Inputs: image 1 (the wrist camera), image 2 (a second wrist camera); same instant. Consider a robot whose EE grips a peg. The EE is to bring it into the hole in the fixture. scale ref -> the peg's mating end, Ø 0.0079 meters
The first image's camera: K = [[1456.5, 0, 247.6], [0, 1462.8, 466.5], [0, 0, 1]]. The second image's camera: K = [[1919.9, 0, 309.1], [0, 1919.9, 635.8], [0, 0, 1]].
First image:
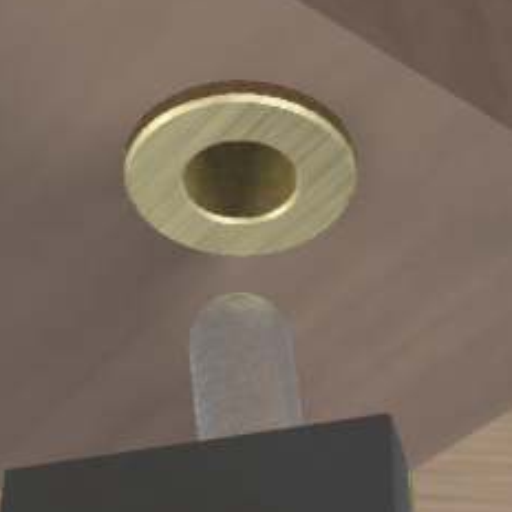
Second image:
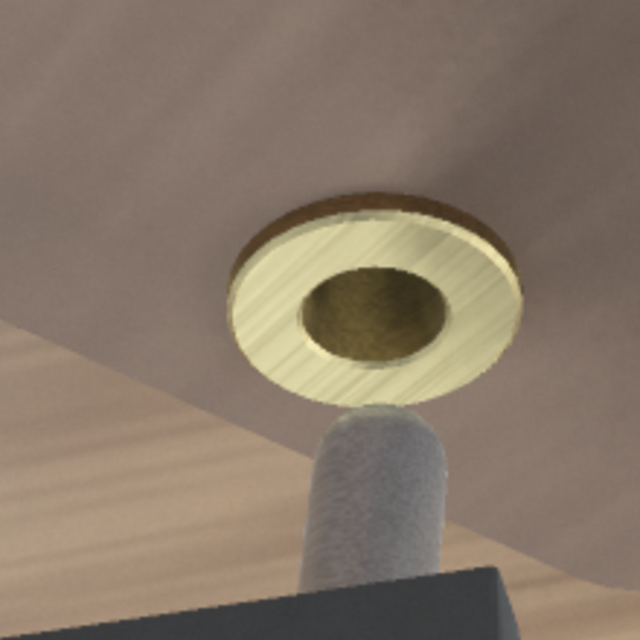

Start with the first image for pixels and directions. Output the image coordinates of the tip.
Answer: (234, 305)
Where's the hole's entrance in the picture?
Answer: (240, 183)
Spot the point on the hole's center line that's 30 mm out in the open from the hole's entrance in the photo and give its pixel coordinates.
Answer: (239, 509)
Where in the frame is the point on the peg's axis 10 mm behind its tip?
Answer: (248, 409)
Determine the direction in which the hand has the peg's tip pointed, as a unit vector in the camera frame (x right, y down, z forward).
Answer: [-0.11, -0.84, 0.53]
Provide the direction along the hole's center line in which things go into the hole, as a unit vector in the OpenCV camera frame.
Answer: [0.00, -0.85, 0.52]
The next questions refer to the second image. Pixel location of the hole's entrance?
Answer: (374, 319)
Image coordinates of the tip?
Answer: (385, 417)
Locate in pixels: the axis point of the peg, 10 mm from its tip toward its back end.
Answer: (370, 559)
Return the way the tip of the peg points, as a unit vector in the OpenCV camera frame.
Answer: [0.11, -0.86, 0.50]
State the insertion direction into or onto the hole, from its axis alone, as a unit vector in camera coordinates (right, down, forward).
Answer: [0.00, -0.85, 0.52]
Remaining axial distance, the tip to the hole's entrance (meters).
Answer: 0.010 m
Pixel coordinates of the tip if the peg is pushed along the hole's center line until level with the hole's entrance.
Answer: (382, 289)
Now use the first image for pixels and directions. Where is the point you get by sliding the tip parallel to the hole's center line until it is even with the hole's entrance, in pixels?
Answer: (235, 207)
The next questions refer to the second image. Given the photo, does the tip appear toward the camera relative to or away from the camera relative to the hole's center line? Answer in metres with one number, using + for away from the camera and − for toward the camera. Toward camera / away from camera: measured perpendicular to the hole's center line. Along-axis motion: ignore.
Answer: -0.003
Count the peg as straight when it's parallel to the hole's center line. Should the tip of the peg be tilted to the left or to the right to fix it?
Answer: The tip should be tilted to the left.
